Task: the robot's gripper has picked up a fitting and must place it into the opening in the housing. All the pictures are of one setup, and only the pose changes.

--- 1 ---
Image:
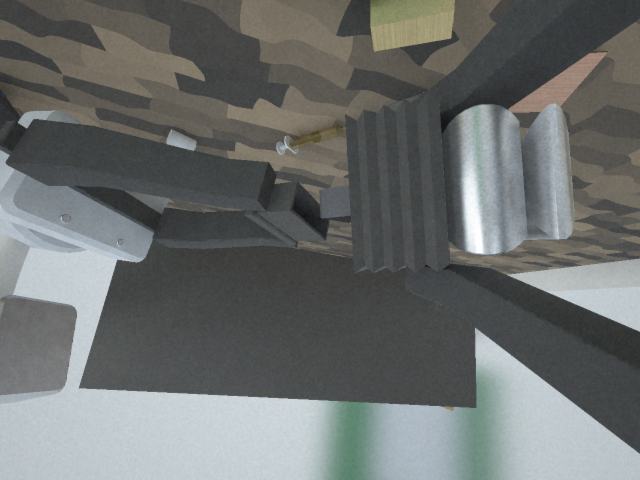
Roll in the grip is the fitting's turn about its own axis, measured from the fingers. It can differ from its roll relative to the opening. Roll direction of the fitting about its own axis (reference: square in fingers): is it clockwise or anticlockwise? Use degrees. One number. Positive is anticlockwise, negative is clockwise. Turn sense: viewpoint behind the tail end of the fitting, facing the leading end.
0
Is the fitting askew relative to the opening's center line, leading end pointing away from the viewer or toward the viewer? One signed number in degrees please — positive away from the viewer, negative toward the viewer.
-6
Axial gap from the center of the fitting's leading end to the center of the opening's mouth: 12 mm

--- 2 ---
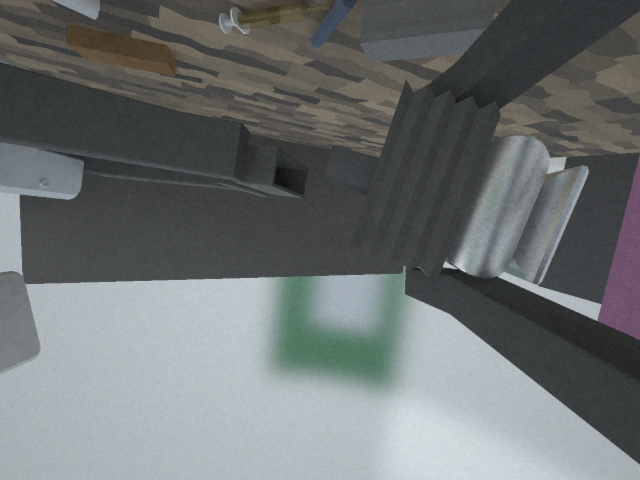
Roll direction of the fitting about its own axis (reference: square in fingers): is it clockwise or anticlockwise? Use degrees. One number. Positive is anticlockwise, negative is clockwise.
4
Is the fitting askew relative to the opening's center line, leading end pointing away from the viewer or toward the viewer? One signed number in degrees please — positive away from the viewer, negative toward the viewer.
-7
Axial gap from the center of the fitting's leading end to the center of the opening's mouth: 17 mm

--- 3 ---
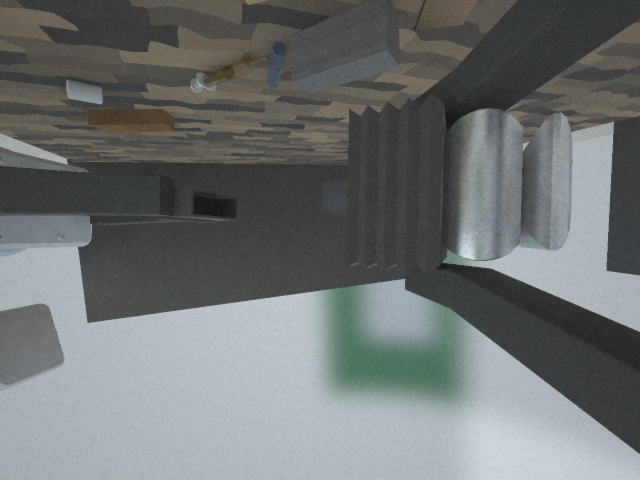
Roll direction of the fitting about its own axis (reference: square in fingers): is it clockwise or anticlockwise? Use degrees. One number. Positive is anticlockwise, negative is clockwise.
0
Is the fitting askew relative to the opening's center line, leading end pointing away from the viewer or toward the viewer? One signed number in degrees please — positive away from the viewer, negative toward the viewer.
0
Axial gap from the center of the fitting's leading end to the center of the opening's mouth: 67 mm

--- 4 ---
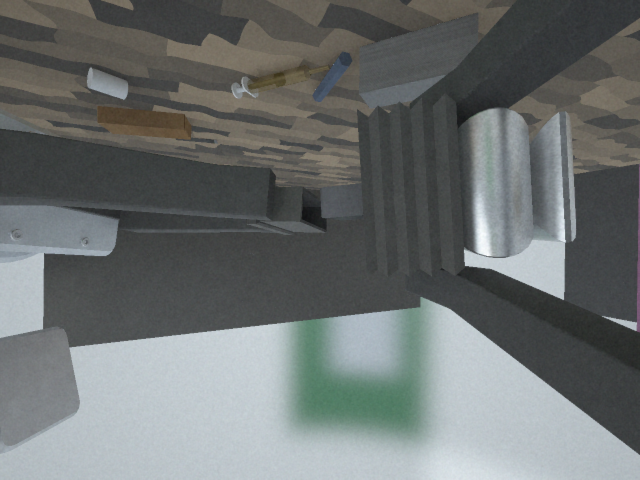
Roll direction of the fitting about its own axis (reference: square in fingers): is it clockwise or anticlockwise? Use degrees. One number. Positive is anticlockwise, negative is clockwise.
2
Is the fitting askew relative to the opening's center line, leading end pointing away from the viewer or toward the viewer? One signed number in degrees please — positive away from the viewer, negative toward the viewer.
-5
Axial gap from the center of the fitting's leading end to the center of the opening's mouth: 9 mm

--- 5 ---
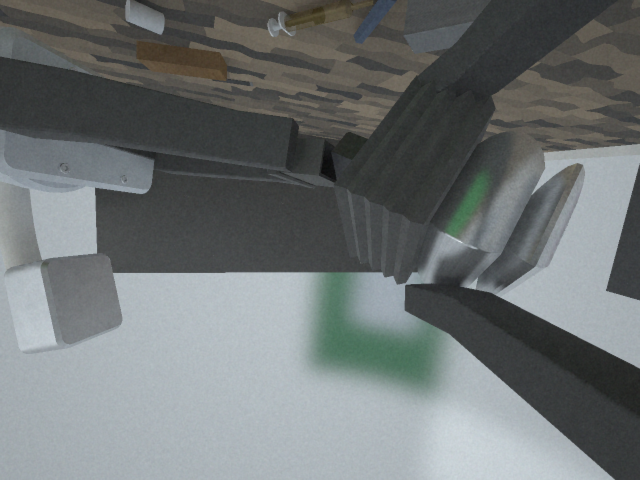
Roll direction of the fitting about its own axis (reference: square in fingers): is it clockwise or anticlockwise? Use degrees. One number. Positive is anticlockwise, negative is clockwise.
-28
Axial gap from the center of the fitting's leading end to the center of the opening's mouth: 4 mm

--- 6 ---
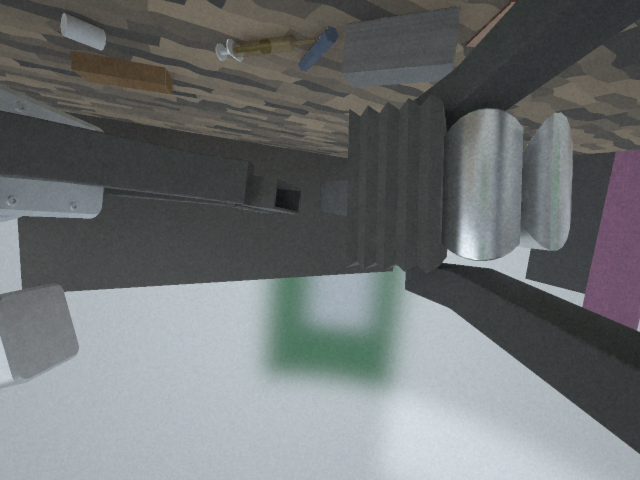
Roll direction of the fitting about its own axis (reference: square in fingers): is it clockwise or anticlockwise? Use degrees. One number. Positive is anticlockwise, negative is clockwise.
0
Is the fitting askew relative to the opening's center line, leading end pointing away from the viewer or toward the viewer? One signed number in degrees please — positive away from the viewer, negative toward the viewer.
9
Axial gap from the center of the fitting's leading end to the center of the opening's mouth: 27 mm

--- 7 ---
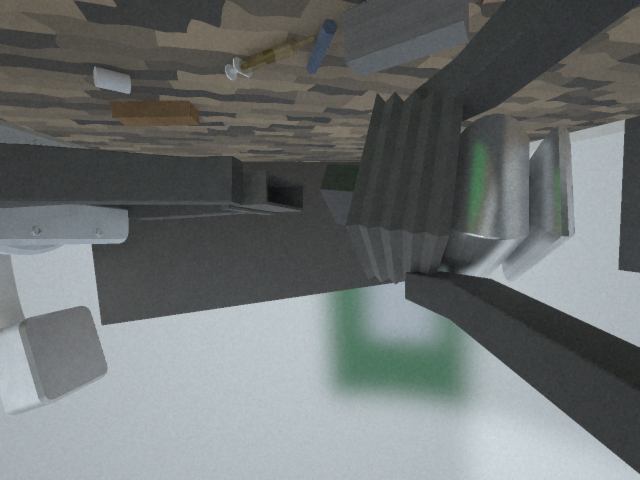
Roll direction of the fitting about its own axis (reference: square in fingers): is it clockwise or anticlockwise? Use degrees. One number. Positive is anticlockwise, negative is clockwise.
-23
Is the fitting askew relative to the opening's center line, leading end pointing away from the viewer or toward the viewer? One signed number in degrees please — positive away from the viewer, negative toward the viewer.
-6
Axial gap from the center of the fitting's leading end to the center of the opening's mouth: 24 mm

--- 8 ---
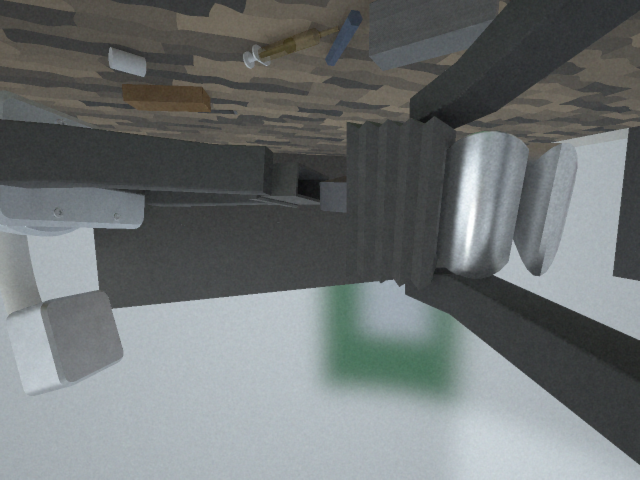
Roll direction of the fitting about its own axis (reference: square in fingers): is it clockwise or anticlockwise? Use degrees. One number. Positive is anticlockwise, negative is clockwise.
17
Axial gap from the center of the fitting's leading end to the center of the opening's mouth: 12 mm
